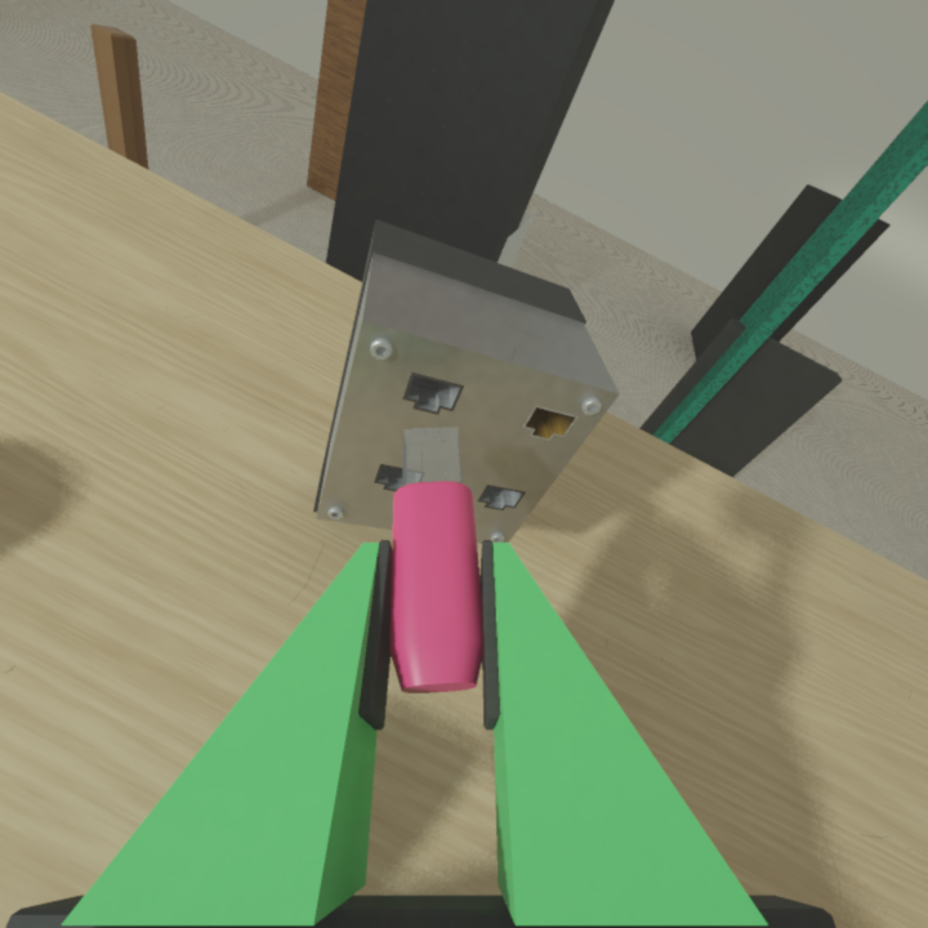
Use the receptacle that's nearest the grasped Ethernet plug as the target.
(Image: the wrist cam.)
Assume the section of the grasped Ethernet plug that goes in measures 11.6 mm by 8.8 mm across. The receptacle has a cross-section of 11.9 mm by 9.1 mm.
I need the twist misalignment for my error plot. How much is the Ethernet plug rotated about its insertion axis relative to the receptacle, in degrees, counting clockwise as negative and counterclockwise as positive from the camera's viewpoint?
21°
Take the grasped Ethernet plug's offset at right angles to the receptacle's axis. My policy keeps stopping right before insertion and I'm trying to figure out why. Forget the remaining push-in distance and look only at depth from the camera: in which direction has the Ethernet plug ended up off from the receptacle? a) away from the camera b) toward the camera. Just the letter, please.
b
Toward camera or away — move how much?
2.5 mm away from the camera.
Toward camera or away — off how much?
2.5 mm toward the camera.
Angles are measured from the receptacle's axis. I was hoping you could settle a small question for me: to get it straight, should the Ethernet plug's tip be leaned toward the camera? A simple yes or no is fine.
No
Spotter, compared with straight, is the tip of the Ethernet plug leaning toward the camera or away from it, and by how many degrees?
Toward the camera, 10°
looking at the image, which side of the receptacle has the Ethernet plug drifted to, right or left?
left
